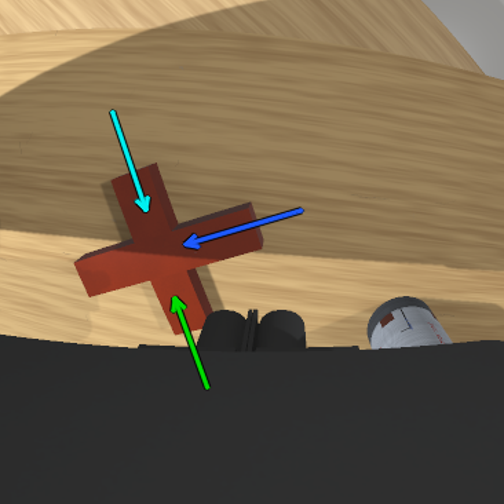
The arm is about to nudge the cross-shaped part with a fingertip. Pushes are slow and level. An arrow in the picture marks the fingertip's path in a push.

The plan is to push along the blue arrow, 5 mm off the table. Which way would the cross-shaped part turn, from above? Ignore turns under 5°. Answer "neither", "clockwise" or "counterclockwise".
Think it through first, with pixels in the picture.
The push goes from (301, 210) to (185, 244).
In the picture, it goes mostly left.
The center of mass is at (164, 252).
The push's line passes through the center of mass.
Pushing left, through the center of mass, slides it with almost no turn.
Answer: neither
